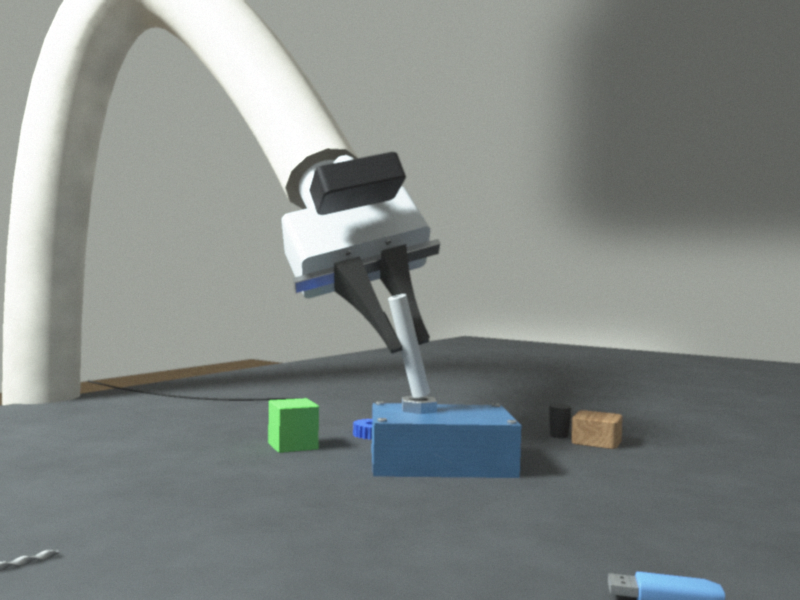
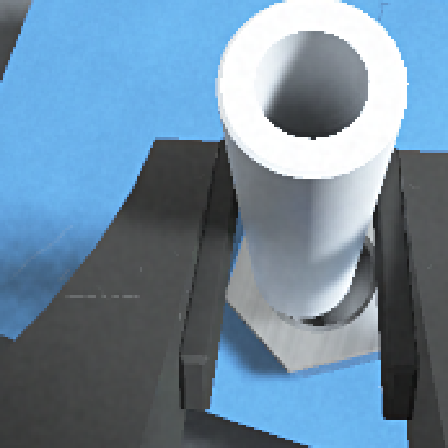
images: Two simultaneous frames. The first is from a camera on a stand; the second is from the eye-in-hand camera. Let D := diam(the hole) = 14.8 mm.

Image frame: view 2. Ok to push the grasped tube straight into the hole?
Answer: No. Swing the grasped tube's tail end 16.2° to the left, pivoting on its tip. Move the grasped tube 1.4 mm to the right. Then slide it straight in.
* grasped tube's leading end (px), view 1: (421, 394)
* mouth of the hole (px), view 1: (419, 398)
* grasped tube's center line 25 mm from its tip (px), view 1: (413, 362)
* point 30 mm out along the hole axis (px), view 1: (420, 359)
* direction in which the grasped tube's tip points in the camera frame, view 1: [0.24, 0.96, 0.13]
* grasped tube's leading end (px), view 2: (303, 268)
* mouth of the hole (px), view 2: (319, 272)
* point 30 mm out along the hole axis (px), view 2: (251, 228)
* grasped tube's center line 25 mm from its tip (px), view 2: (304, 231)
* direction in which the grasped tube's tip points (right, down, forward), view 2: [-0.02, 0.37, 0.93]
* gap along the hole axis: 3.5 mm
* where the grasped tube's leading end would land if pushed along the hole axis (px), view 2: (309, 272)
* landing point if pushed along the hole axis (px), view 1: (421, 398)

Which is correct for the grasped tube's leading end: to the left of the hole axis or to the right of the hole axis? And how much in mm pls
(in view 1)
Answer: 1.3 mm right

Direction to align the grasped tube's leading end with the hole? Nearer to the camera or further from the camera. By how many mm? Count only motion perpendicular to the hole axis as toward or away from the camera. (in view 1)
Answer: 0.5 mm nearer
